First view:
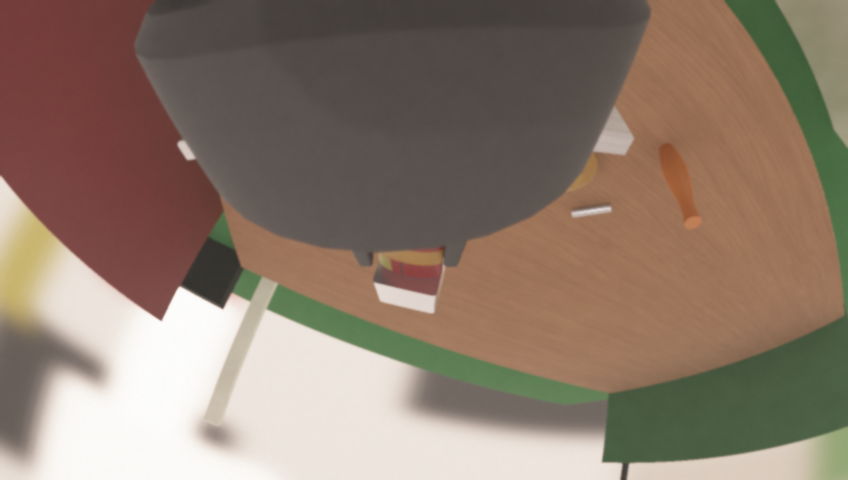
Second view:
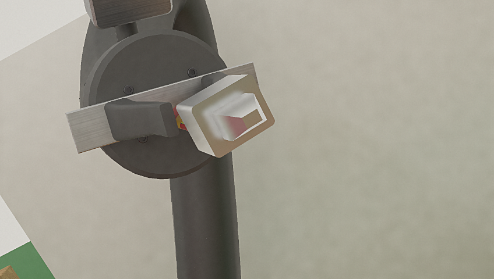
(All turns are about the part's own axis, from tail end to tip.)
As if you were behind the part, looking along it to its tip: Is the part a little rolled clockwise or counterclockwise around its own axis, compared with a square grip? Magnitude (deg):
clockwise, 13.6°

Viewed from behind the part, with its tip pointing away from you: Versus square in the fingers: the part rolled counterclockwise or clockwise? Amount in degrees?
clockwise, 13.6°

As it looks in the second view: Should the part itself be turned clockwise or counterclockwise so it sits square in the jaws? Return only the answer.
clockwise

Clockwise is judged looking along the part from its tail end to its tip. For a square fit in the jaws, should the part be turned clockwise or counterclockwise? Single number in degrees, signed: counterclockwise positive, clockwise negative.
13.6
